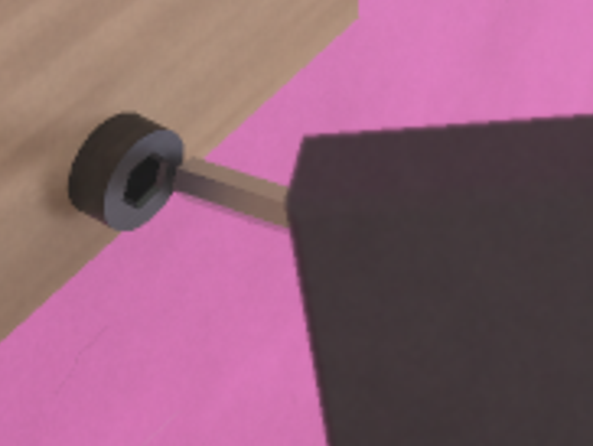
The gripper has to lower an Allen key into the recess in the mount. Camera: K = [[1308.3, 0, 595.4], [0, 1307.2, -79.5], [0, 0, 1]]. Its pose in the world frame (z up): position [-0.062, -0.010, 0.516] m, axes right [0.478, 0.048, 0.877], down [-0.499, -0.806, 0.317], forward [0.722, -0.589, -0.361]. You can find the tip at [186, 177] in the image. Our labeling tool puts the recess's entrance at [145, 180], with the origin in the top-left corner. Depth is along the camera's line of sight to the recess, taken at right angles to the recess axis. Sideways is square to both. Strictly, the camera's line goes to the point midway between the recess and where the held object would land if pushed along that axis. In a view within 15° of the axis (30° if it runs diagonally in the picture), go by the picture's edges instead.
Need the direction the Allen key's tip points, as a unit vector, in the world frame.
[0.00, -0.20, -0.98]
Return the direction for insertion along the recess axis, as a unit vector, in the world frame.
[0.00, 0.00, -1.00]
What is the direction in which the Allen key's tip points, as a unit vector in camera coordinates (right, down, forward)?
[-0.87, -0.15, 0.47]
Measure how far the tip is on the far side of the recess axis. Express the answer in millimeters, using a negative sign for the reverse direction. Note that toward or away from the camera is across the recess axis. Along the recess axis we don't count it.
6.0
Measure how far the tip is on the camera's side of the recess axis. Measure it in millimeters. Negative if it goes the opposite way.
-6.0
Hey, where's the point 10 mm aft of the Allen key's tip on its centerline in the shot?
[250, 198]
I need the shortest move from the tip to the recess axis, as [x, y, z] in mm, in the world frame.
[-5.1, 3.9, 0.0]
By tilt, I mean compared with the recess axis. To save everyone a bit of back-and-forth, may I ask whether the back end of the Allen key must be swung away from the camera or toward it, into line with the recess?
Away
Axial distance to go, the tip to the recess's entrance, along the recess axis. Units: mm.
0.6 mm
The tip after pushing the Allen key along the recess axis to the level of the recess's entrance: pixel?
[182, 175]
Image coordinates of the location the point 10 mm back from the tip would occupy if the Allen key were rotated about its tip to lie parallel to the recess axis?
[253, 211]
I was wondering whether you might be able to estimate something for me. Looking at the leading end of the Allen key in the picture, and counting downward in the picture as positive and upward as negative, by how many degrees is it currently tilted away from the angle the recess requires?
+6°
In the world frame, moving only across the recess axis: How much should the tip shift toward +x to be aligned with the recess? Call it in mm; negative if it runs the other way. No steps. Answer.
-5.1
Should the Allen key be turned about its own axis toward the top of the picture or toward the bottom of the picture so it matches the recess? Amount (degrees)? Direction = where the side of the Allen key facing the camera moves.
Can't tell exactly from this view: somewhere between 11 deg up and 19 deg down. A closer look or another angle would help.
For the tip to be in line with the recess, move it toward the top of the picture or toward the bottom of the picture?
down
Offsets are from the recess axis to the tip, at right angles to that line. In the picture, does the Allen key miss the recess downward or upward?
It misses upward in the picture.
